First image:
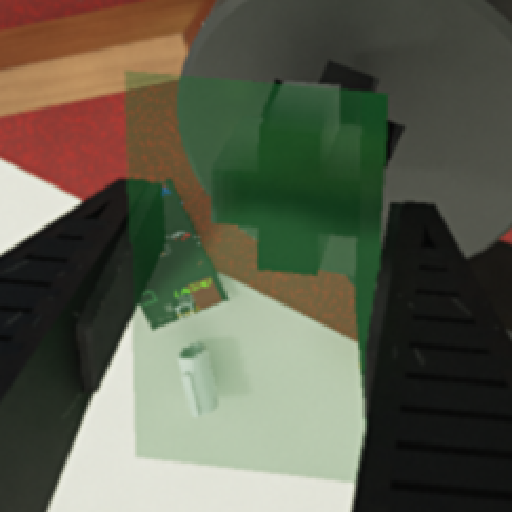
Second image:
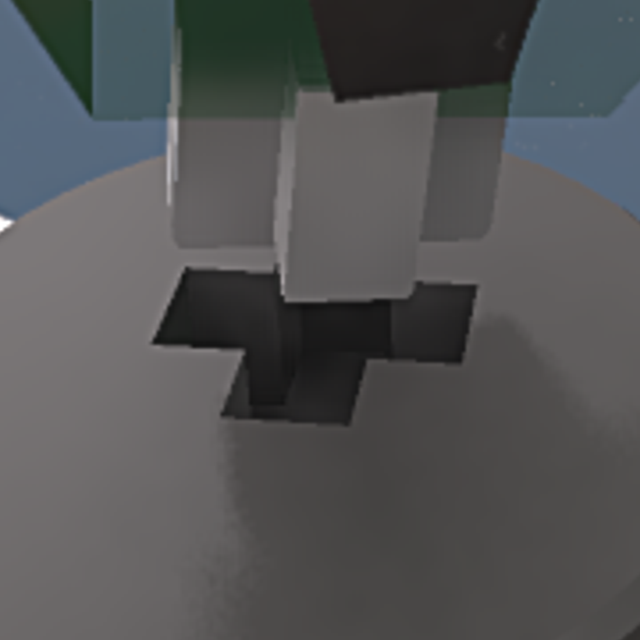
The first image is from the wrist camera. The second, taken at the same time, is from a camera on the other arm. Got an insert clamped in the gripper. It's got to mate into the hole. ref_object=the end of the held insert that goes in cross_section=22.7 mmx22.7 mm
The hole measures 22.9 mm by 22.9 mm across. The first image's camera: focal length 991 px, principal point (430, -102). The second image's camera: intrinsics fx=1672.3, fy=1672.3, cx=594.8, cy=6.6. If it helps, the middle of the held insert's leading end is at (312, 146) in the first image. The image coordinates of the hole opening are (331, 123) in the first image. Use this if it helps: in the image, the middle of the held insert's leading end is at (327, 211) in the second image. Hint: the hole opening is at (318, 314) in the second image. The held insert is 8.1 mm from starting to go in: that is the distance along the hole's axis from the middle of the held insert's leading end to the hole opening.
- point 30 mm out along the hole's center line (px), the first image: (296, 250)
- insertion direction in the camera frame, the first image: [0.07, -0.38, 0.92]
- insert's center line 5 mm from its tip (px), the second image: (332, 154)
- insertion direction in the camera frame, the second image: [-0.03, 0.87, 0.49]
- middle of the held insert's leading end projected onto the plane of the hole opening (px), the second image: (332, 297)
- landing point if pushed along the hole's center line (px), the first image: (321, 116)
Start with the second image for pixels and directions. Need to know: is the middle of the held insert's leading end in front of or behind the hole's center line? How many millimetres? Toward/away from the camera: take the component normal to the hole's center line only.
2 mm behind
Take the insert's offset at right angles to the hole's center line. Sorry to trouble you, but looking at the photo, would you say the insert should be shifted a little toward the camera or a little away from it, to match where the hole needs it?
toward
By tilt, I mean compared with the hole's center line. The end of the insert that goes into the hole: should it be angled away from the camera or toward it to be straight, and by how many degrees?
Away from the camera, 2°
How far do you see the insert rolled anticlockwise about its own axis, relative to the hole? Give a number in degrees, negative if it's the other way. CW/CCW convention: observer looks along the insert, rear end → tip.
19
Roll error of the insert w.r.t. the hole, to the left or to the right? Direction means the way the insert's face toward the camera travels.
right
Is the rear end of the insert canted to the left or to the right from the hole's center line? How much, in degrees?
8 degrees right
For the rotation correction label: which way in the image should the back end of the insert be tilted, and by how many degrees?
Left, 8°
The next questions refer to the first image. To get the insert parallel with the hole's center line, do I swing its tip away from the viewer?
no
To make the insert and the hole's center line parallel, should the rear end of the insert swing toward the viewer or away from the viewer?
away
